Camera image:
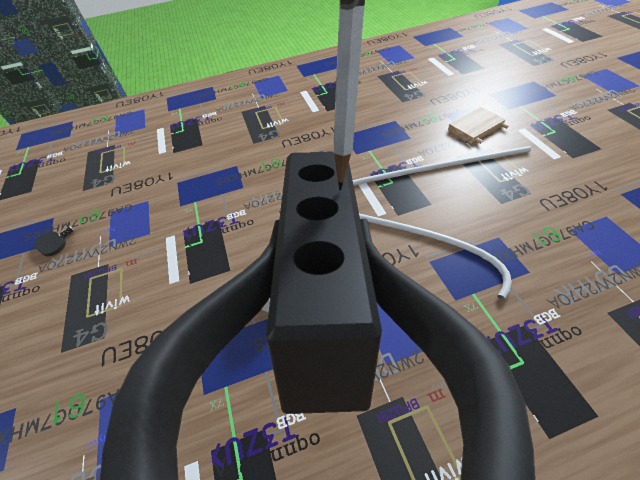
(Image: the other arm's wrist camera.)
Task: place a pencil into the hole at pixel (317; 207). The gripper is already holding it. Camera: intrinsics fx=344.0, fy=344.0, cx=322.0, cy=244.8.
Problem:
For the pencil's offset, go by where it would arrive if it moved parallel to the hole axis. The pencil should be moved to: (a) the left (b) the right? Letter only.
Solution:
a

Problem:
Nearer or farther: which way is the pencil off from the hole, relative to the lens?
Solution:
Farther

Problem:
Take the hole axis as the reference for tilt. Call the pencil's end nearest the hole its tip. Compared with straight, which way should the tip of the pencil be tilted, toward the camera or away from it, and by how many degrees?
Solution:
Toward the camera, 3°

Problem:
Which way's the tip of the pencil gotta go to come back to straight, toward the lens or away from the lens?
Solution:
Toward

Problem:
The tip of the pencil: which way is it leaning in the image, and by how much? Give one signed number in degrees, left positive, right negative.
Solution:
2°
